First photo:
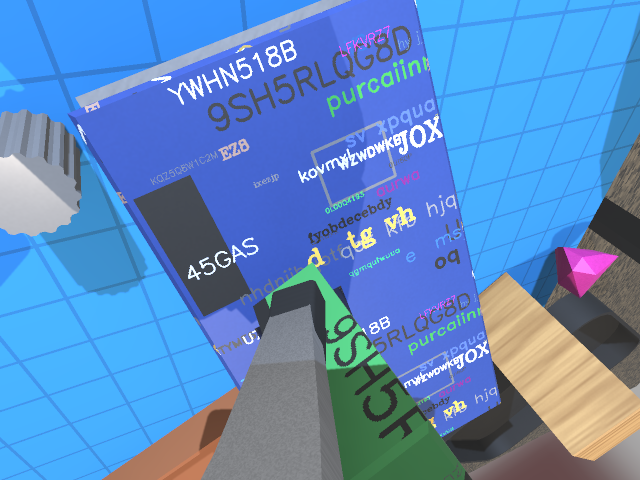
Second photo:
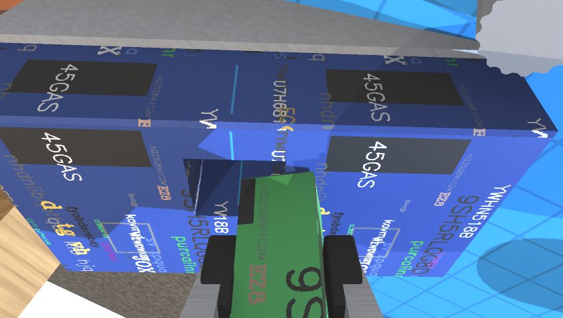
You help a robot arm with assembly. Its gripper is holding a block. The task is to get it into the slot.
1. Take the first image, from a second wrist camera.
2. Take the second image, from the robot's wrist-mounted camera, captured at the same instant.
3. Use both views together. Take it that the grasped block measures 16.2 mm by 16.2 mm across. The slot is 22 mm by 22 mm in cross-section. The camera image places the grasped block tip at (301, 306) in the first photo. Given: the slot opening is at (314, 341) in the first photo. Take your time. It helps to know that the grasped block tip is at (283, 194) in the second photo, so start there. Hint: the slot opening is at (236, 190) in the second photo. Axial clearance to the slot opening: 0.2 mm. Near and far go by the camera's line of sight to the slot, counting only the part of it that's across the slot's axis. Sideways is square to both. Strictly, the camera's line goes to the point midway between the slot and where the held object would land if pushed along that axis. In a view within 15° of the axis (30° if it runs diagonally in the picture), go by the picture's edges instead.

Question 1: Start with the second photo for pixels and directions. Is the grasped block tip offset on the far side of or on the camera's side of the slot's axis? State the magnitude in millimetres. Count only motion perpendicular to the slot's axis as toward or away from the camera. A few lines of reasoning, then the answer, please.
The second photo: tip at (283, 194), slot at (236, 190)
The first photo: tip at (301, 306), slot at (314, 341)
Let g be the gap along the axis, d the offset away from the second photo's camera, and s the offset to the right in the second photo
s ≈ 10.9 mm
In the second photo it looks -0.1 mm out along the axis: 0.81 g + 0.59 d - 0.04 s = -0.1
In the first photo it looks 1.1 mm across the axis (right is positive): 1.0 d + 0.06 s = 1.1
Solving: g = 0.1 mm, d = 0.4 mm
=> 0.4 mm to the far side
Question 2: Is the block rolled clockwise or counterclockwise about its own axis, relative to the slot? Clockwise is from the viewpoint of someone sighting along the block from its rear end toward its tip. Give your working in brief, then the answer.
Across its tip, its midline runs from (253, 197) to (313, 190)
Matched to the slot, that would run from (252, 193) to (313, 194)
So it's rolled about 12° counterclockwise
=> Counterclockwise
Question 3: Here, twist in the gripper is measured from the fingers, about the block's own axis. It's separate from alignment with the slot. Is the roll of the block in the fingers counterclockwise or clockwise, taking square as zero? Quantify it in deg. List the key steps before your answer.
Across its tip, its midline runs from (253, 197) to (313, 190)
Square in the fingers, that would run from (252, 194) to (313, 194)
So it's rolled about 10° counterclockwise
=> 10 deg counterclockwise
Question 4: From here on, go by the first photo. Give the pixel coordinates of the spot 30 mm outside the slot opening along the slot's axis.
(363, 434)
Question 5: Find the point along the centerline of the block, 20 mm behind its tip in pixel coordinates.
(329, 357)
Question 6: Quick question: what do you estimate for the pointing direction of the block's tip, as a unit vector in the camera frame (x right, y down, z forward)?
[-0.31, -0.36, 0.88]
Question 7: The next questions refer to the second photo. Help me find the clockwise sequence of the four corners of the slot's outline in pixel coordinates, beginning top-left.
(182, 158), (286, 161), (282, 217), (195, 215)
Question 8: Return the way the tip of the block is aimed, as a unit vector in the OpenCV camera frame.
[0.00, -0.75, 0.66]
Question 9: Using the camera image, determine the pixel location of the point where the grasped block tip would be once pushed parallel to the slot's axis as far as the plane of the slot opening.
(283, 193)
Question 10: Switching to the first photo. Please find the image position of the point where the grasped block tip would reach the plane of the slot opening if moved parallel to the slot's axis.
(301, 306)
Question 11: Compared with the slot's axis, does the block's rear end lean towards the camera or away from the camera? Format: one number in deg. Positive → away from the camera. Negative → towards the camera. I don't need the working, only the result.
0
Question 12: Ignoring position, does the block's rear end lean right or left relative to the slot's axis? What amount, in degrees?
0 deg
